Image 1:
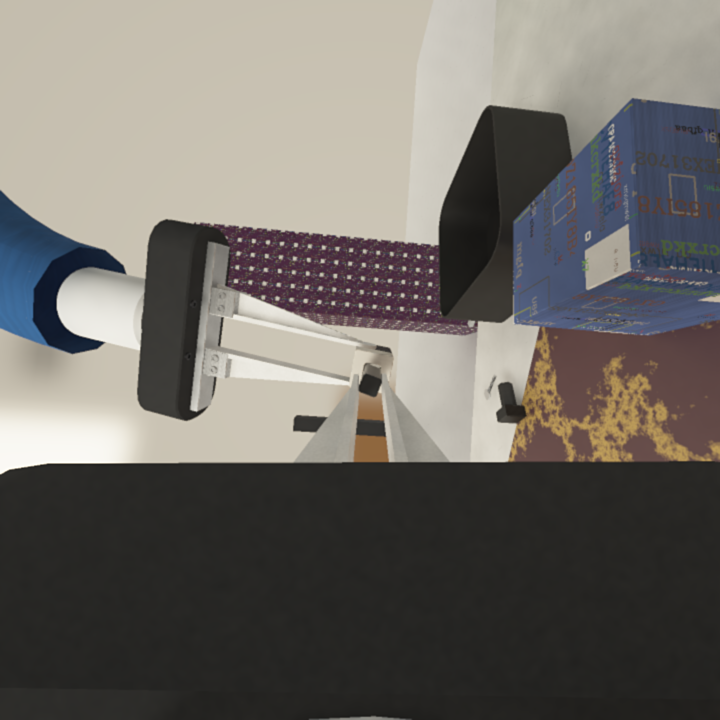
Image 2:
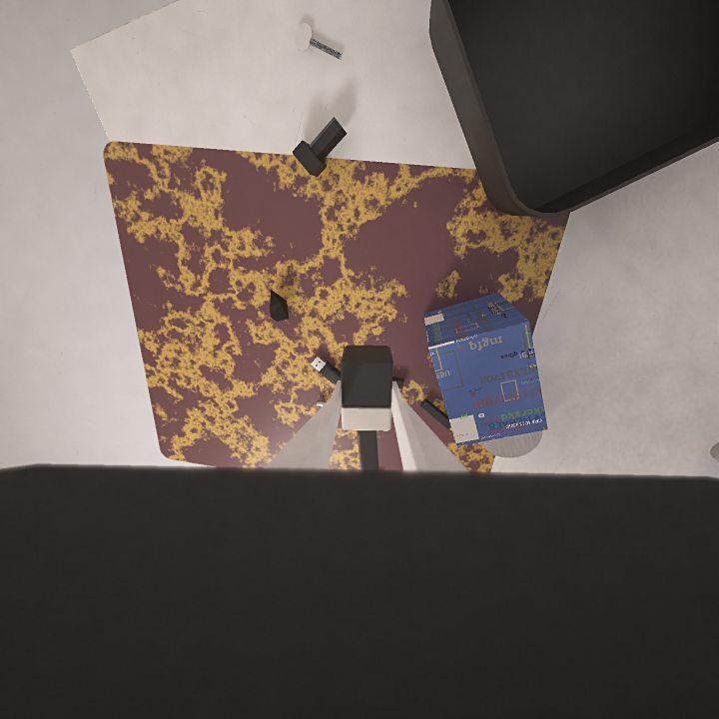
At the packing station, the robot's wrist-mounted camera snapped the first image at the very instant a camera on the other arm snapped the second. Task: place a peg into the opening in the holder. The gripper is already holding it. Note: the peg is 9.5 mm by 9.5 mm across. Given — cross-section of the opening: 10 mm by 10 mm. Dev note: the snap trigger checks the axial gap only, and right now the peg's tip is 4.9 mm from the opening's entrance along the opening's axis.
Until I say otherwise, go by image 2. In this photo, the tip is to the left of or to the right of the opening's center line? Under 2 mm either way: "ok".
ok
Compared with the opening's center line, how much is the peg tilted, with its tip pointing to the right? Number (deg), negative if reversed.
-4
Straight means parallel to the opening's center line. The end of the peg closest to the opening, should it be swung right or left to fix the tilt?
It should be swung right.
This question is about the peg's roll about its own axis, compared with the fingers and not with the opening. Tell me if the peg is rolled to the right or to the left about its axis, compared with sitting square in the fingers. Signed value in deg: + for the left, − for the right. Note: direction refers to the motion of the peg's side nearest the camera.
-22
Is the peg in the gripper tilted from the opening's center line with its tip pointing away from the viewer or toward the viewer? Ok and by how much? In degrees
Away, 2°
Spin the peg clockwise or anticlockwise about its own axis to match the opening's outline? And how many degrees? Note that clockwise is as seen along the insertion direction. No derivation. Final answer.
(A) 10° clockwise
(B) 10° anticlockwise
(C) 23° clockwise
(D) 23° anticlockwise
B
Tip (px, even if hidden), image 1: x=371, y=373
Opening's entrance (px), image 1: x=371, y=371
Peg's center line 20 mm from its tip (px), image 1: x=370, y=379
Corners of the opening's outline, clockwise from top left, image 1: x=364, y=362, x=381, y=365, x=377, y=381, x=361, y=378
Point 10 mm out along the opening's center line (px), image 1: x=371, y=375
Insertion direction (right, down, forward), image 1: [0.03, -0.19, 0.98]
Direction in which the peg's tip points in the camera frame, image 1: [0.05, -0.11, 0.99]
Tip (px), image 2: x=366, y=427
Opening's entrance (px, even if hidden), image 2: x=366, y=418
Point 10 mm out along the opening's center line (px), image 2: x=366, y=435
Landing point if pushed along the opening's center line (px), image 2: x=366, y=418
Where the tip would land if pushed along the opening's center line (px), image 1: x=371, y=371
